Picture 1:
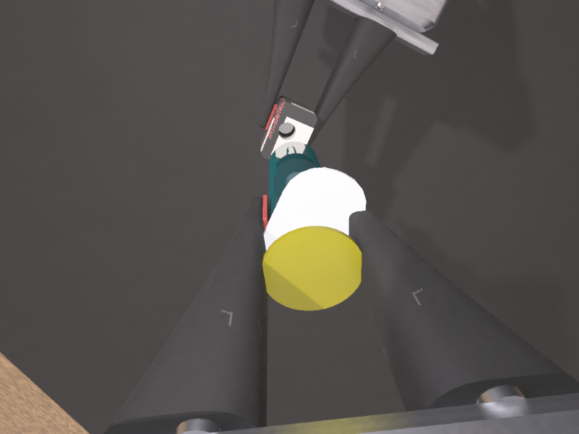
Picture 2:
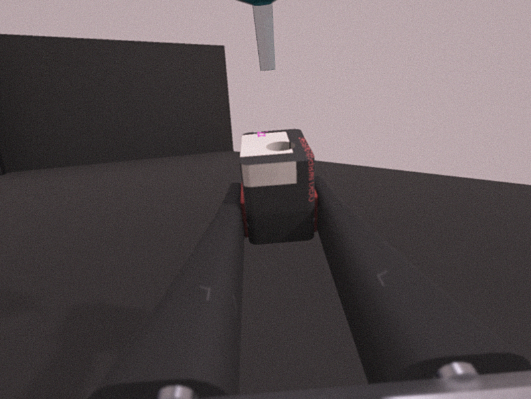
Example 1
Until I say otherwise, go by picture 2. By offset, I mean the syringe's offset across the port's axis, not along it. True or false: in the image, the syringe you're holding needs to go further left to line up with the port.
False
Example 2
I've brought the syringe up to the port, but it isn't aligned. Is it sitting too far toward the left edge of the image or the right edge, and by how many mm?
The left edge, 2 mm
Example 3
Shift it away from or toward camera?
Toward
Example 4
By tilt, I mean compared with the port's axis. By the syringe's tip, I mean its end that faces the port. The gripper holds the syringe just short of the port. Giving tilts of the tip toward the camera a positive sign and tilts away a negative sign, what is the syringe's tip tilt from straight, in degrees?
+4°
